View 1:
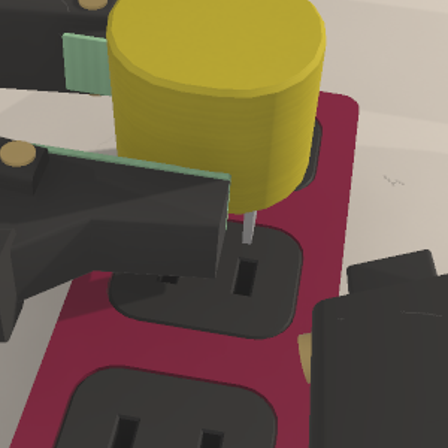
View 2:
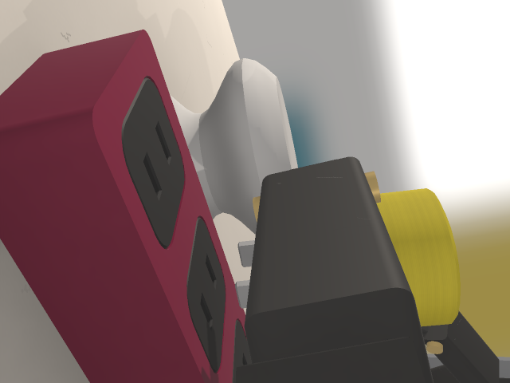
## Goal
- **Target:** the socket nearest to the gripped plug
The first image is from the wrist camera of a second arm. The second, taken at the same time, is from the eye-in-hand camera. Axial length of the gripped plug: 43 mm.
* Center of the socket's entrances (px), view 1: [208, 270]
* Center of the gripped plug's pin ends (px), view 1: [211, 224]
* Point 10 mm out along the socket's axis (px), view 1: [210, 231]
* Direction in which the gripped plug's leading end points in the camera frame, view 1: [-0.07, 0.62, 0.78]
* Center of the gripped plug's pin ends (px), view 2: [238, 274]
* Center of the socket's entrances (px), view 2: [209, 290]
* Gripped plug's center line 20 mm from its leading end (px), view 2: [331, 264]
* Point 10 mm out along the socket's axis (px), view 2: [252, 283]
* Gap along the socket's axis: 7.7 mm
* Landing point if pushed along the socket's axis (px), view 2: [204, 280]
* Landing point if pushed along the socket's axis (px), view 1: [210, 254]
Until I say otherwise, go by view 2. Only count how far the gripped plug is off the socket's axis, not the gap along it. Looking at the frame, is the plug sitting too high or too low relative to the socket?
Too high
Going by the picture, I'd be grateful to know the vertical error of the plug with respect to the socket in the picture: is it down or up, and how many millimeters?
Up, 2.5 mm
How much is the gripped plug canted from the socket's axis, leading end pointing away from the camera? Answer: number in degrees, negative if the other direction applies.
-3
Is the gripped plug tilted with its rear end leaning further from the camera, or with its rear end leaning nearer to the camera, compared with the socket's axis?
Further
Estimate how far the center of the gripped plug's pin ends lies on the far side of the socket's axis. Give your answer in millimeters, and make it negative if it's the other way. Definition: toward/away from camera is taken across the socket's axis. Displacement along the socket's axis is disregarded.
-2.6
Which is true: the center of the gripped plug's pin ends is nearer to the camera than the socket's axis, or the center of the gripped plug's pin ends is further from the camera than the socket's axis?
Nearer
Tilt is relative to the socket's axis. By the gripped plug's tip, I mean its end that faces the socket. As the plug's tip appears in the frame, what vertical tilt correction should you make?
Tip tilted down
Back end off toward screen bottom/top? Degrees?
Toward screen bottom, 4°
